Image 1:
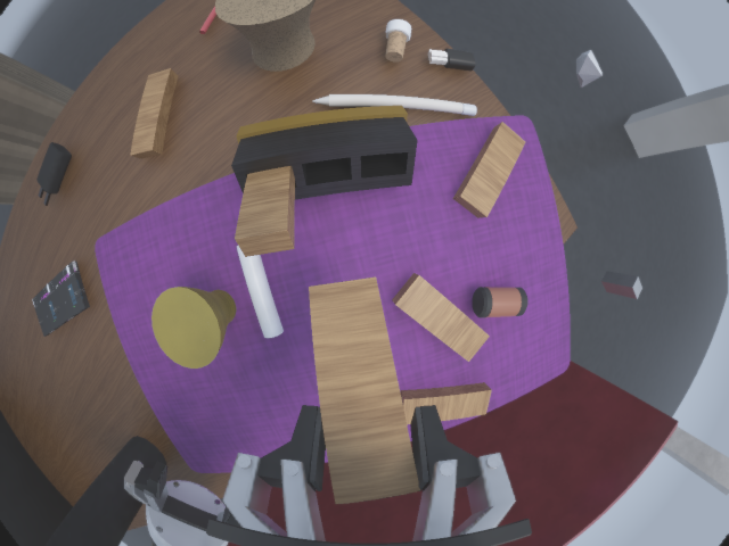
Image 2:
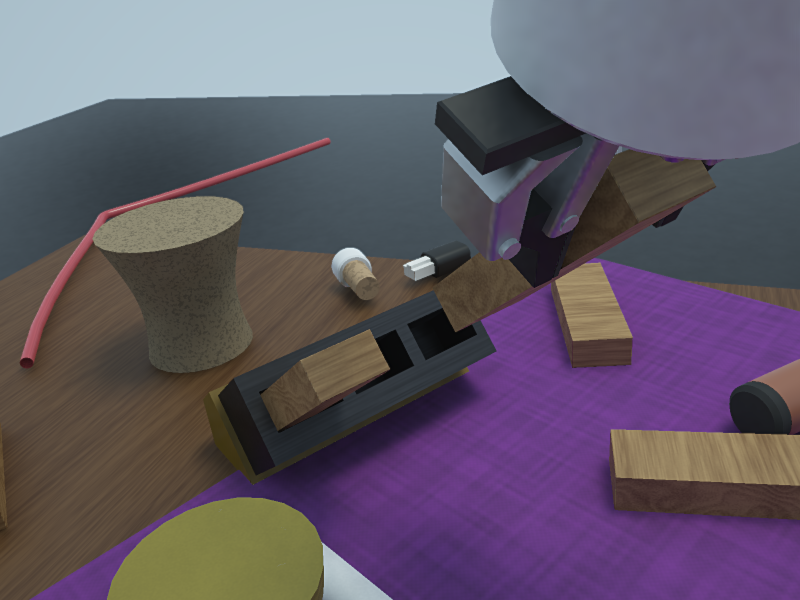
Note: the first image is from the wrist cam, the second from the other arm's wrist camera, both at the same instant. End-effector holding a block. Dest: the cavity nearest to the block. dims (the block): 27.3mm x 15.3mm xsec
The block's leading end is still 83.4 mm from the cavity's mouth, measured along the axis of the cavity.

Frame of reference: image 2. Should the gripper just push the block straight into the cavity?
Yes. It's lined up and straight, so slide it straight in.
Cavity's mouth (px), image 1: (327, 171)
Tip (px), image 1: (343, 290)
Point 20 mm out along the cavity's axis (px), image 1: (329, 192)
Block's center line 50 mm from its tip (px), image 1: (362, 410)
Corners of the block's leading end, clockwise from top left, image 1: (308, 286), (375, 276), (375, 294), (315, 302)
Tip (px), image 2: (476, 294)
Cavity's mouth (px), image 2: (376, 361)
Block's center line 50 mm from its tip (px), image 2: (573, 231)
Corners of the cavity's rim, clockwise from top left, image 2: (337, 355), (395, 329), (414, 365), (356, 394)
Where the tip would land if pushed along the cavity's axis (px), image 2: (378, 359)
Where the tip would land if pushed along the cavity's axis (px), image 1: (328, 171)

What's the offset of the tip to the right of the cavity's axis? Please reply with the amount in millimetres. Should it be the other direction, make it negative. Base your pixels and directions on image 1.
0.9
